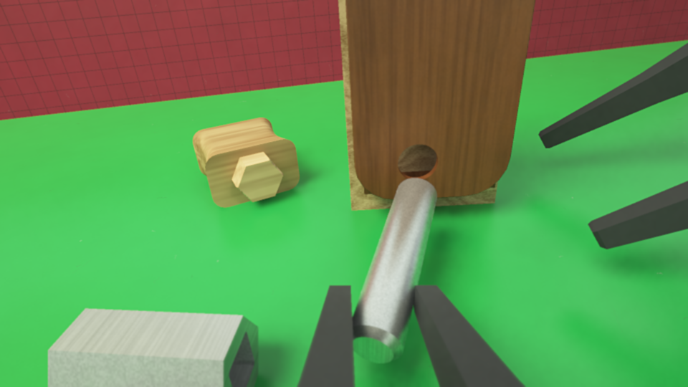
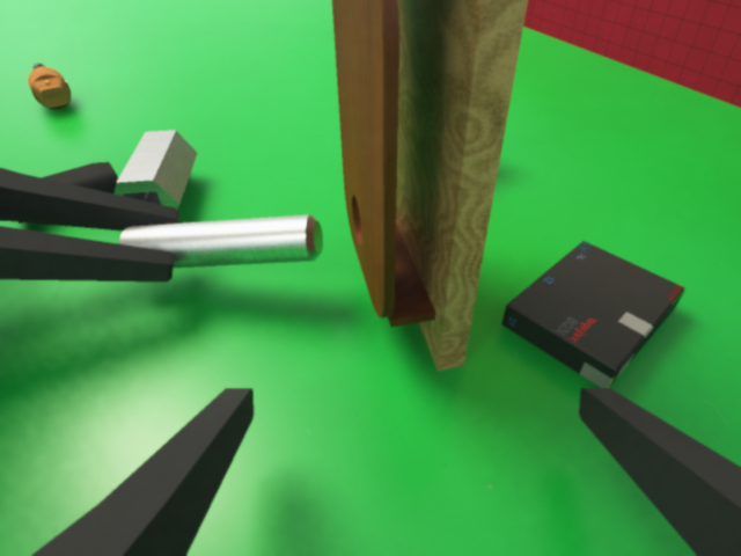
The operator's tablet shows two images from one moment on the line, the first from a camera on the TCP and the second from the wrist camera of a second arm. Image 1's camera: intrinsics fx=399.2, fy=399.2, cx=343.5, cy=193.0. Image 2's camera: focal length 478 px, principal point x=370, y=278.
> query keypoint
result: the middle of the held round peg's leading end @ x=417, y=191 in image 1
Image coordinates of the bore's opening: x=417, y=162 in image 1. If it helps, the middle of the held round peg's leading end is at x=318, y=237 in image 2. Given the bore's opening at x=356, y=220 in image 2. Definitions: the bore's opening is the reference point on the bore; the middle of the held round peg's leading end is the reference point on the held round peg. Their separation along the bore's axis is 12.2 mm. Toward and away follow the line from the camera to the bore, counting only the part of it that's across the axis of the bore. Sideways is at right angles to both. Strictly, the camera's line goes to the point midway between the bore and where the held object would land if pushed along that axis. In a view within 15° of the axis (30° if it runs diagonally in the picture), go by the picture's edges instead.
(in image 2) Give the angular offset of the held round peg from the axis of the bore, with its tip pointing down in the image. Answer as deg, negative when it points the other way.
4
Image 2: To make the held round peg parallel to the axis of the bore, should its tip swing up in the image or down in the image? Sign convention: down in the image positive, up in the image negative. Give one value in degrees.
-4
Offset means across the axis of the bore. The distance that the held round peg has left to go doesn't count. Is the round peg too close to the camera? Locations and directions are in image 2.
No.
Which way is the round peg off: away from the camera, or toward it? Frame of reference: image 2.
away
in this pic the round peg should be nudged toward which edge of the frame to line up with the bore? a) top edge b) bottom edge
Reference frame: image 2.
a
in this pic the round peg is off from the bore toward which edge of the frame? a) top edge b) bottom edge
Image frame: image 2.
b
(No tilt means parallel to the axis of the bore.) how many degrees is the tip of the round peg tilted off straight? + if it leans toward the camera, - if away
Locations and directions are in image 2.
+19°
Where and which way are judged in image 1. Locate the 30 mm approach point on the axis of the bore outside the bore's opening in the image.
x=432, y=202
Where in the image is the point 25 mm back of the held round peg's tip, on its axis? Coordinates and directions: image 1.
x=404, y=236
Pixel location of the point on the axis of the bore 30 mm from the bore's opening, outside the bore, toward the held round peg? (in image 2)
x=258, y=234
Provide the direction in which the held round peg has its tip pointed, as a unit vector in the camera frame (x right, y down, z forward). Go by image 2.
[0.98, -0.04, -0.18]
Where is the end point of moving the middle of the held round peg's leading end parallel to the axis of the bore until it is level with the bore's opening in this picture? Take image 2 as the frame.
x=356, y=232
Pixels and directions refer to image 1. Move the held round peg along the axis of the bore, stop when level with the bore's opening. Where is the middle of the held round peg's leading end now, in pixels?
x=412, y=176
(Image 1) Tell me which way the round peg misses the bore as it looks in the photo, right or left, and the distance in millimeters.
Left, 3.5 millimeters
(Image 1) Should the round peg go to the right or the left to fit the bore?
It should go to the right.
